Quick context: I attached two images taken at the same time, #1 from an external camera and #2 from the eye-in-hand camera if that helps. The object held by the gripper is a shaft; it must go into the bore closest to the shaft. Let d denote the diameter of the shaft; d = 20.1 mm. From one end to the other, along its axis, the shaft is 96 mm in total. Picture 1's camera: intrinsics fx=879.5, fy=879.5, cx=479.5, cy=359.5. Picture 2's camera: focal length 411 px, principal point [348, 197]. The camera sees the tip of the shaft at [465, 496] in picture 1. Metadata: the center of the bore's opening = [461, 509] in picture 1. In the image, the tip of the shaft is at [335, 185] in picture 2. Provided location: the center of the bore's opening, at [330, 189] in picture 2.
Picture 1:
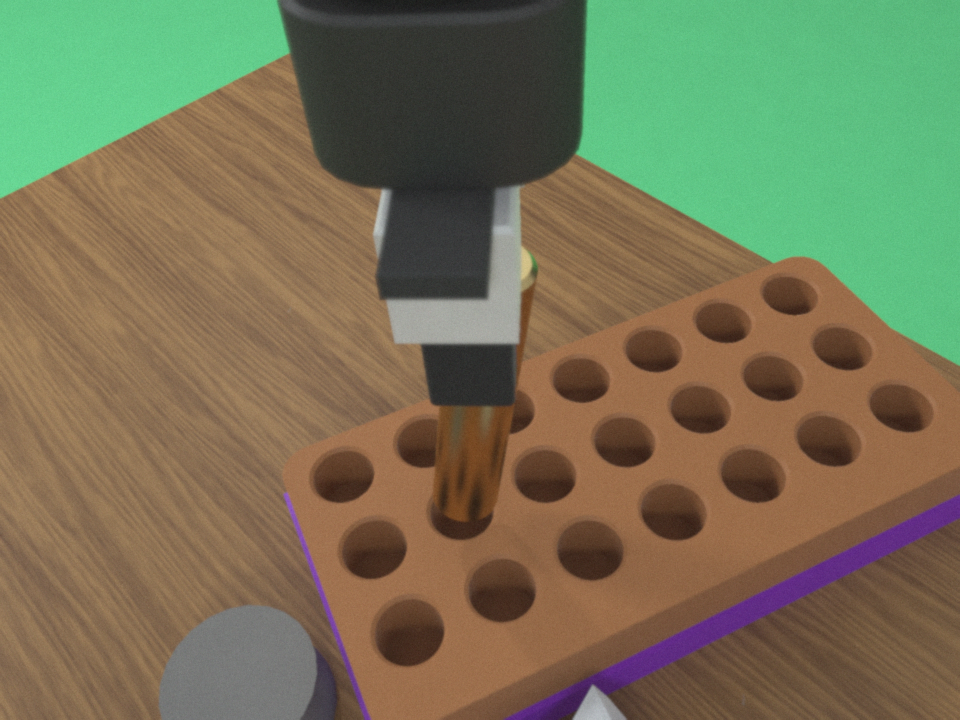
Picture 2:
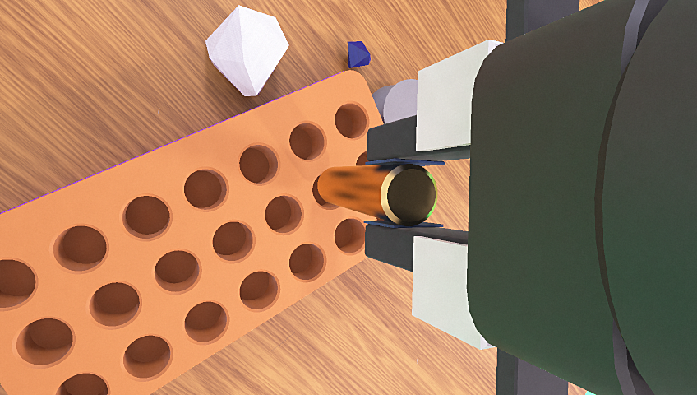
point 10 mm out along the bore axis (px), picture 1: [459, 493]
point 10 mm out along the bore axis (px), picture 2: [337, 189]
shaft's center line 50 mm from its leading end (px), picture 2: [364, 189]
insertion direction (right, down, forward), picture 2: [-0.42, -0.02, 0.91]
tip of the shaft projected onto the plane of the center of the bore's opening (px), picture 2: [326, 185]
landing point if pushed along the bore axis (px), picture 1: [467, 516]
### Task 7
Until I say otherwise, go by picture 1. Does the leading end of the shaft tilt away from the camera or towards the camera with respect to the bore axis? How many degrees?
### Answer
towards, 1°
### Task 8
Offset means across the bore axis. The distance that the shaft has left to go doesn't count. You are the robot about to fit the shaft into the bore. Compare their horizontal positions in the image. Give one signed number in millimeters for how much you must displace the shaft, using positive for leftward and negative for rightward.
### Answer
+2 mm
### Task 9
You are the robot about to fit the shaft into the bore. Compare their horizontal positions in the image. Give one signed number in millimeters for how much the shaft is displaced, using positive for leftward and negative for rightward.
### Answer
-2 mm
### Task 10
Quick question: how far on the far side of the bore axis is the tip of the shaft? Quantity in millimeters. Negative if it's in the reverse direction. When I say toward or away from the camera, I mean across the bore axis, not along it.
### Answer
-3
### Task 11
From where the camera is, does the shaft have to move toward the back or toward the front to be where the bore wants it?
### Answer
back
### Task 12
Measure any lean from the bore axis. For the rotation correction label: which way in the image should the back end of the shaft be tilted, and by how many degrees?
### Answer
Left, 8°
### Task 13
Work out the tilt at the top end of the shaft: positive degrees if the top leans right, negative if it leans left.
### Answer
+8°
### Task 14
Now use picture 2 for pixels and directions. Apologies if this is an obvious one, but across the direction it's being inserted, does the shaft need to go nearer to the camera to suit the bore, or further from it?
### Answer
further
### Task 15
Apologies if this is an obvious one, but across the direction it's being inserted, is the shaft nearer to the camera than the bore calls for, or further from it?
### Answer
nearer
